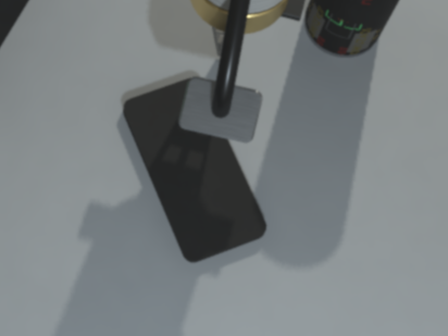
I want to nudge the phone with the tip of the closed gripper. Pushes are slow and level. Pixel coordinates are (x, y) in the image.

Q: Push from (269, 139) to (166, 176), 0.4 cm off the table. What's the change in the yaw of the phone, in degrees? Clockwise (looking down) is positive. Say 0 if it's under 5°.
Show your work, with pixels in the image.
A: In the image, it goes mostly left.
The center of mass is at (192, 167).
The push's line passes through the center of mass.
Pushing left, through the center of mass, slides it with almost no turn.
Answer: 0
